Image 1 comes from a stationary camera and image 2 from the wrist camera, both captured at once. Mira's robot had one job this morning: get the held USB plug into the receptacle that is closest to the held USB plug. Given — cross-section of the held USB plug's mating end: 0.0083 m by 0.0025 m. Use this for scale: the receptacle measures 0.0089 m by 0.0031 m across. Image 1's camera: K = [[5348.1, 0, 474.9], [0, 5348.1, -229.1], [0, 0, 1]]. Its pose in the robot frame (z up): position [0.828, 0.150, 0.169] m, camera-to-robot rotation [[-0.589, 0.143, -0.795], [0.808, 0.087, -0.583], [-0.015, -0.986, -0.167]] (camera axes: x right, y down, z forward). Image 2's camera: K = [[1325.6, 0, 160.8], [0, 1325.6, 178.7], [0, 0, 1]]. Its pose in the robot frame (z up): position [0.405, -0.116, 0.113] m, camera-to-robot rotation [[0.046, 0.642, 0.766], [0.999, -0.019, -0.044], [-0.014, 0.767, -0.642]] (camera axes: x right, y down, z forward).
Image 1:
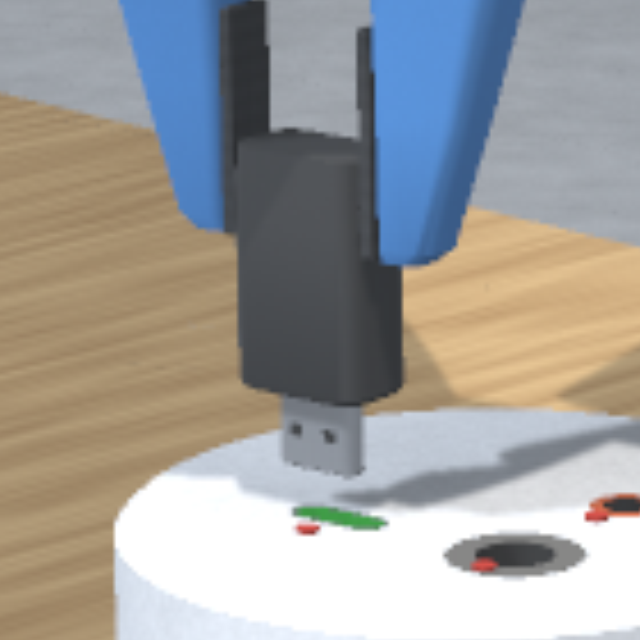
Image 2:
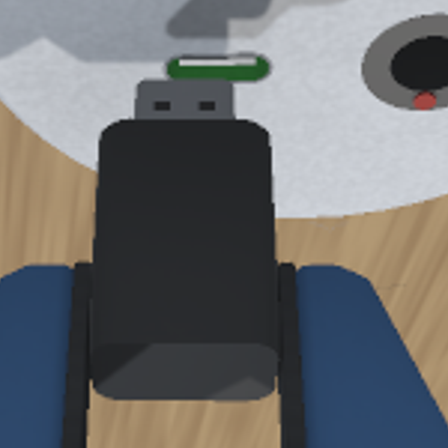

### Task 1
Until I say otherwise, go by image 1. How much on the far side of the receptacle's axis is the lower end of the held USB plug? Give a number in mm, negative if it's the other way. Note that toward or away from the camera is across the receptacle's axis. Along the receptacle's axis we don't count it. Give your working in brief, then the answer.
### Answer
Image 1: tip at (323, 467), receptacle at (339, 517)
Image 2: tip at (184, 87), receptacle at (217, 68)
Let g be the gap along the axis, d the offset away from image 1's camera, and s the offset to the right in image 1
s ≈ -1.3 mm
In image 1 it looks 4.2 mm out along the axis: 0.95 g + 0.3 d = 4.2
In image 2 it looks 1.5 mm out along the axis: 0.71 g - 0.55 d - 0.43 s = 1.5
Solving: g = 3.5 mm, d = 2.8 mm
Answer: 2.8
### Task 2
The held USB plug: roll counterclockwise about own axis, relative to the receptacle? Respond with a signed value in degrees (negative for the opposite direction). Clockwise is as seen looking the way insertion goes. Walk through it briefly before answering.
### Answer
Across its tip, its midline runs from (286, 459) to (360, 475)
Matched to the receptacle, that would run from (285, 459) to (361, 475)
So it's rolled about 2° clockwise
Answer: -2
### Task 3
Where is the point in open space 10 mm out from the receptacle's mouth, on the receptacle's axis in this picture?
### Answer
(337, 402)
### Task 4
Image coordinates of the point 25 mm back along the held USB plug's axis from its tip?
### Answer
(317, 179)
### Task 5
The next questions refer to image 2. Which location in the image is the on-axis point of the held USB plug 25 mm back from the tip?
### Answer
(184, 338)
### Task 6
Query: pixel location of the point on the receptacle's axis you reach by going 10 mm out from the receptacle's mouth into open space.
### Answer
(219, 156)
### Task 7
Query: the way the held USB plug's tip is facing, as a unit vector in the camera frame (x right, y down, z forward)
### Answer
[0.01, -0.77, 0.64]
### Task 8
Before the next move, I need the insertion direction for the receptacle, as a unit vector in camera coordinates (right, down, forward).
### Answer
[0.01, -0.77, 0.64]
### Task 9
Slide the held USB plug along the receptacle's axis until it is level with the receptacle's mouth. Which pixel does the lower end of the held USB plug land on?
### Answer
(185, 57)
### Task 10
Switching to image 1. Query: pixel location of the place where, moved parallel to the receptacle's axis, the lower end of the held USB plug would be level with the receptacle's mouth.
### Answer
(324, 507)
